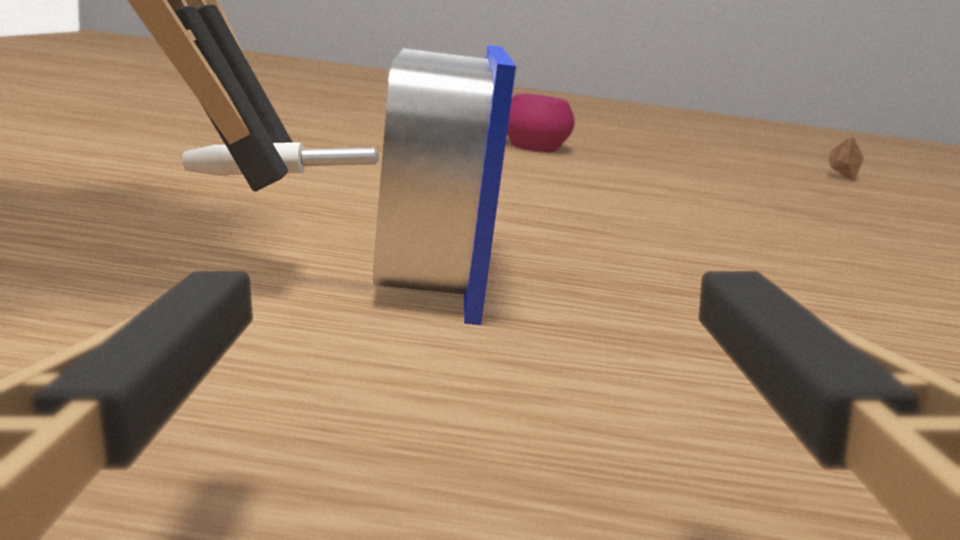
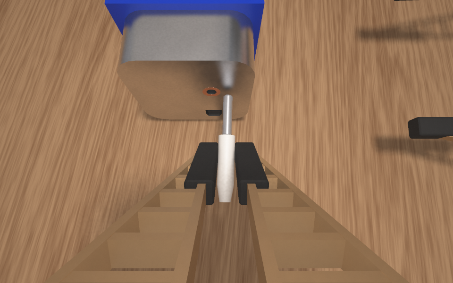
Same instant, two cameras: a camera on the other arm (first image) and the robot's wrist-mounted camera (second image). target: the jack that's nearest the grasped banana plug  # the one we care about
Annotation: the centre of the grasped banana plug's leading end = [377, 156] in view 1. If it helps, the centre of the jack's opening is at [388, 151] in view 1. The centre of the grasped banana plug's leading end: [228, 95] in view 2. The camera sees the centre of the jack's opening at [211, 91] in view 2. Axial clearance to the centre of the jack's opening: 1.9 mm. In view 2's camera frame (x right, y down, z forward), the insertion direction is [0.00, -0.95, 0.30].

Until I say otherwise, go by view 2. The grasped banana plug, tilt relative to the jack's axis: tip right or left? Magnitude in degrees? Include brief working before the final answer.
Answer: Tip at [228, 95]
30 mm back along its center line: [226, 164]
If it were straight, that would be at [228, 162]
The difference has a component of 1.8 px left
At about 2.43 px/mm, that's 1.8 / 2.43 = 0.7 mm
Its tail end leans asin(0.7 / 30) = 1° that way, so its tip points right
So: Right, 1°
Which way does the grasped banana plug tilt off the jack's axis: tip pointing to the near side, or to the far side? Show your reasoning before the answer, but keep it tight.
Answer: Tip at [228, 95]
30 mm back along its center line: [226, 164]
If it were straight, that would be at [228, 162]
The difference has a component of 2.4 px to the far side
At about 0.53 px/mm, that's 2.4 / 0.53 = 4.5 mm
Its tail end leans asin(4.5 / 30) = 9° that way, so its tip points to the near side
So: Near side
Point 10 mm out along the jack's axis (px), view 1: [347, 146]
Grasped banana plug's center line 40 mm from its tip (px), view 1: [209, 160]
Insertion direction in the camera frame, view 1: [0.99, 0.11, 0.06]
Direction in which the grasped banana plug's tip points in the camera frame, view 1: [1.00, -0.02, -0.02]
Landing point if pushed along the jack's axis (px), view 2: [228, 91]
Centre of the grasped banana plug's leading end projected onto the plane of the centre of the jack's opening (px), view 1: [385, 157]
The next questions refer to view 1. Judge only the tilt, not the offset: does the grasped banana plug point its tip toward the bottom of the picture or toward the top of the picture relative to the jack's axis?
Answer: Up
